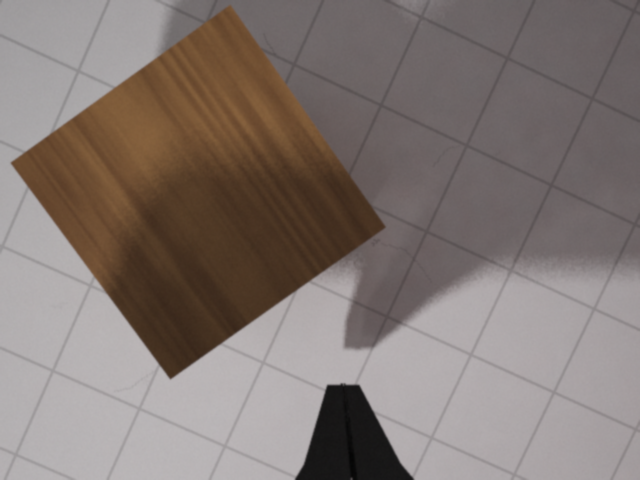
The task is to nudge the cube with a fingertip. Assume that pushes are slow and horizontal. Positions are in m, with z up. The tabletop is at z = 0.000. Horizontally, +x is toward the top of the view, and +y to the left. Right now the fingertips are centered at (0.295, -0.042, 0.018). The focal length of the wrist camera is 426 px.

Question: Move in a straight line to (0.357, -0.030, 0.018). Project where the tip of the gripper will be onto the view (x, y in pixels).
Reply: (310, 217)

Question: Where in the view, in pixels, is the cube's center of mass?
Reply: (227, 201)

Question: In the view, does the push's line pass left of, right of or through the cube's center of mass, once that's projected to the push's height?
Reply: Right of it

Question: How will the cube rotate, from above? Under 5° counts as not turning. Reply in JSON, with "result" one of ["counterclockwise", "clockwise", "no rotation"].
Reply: {"result": "counterclockwise"}

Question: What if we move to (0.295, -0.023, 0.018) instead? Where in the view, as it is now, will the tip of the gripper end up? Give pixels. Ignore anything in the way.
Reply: (289, 394)

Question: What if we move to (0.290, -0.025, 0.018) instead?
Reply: (294, 408)

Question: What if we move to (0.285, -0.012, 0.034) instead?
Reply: (253, 446)
